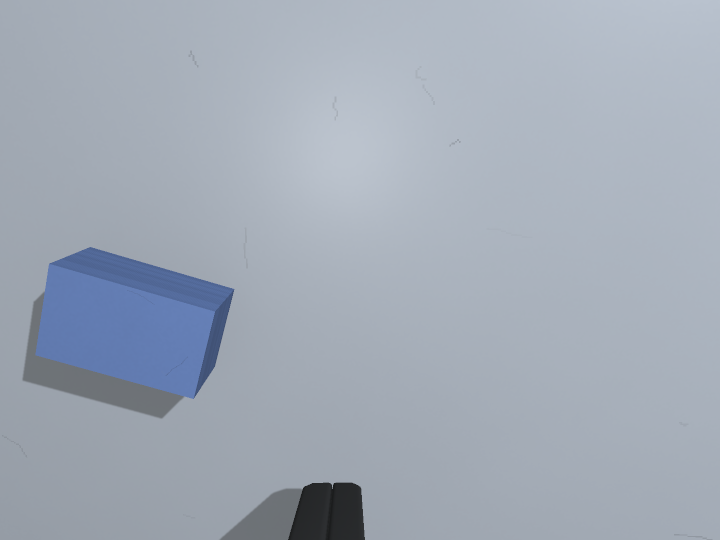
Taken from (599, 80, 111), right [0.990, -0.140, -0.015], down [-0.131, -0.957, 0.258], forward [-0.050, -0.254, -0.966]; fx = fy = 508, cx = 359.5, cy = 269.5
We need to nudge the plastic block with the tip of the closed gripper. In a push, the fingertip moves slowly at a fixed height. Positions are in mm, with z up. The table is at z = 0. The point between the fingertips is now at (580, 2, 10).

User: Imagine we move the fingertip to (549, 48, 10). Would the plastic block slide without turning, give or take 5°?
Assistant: Yes.

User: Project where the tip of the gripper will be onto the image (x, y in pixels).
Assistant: (156, 325)
